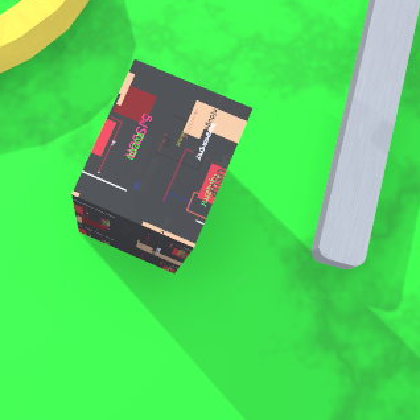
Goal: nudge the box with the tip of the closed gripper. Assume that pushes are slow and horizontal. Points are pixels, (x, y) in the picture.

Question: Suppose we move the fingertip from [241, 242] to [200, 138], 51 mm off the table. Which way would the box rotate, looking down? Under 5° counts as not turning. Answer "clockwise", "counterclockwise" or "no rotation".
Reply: counterclockwise
